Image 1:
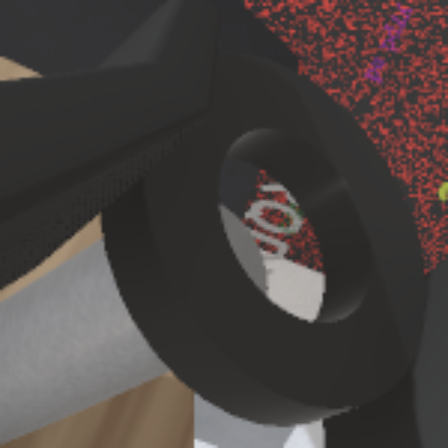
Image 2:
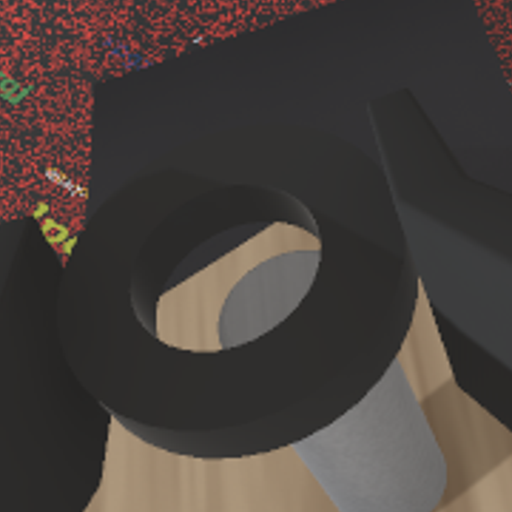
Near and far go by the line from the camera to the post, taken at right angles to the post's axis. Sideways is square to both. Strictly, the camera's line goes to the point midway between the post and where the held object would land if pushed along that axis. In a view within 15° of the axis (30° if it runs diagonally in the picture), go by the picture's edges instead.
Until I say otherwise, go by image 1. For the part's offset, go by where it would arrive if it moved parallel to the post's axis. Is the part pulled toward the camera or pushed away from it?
pulled
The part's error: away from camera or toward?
Toward the camera.
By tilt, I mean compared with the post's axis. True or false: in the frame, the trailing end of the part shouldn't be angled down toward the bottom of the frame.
True
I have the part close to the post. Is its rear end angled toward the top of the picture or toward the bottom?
Bottom
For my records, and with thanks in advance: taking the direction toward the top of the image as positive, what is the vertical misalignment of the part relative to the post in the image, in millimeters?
-0.8 mm
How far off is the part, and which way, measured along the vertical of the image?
0.8 mm toward the bottom
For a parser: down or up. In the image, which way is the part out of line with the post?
down
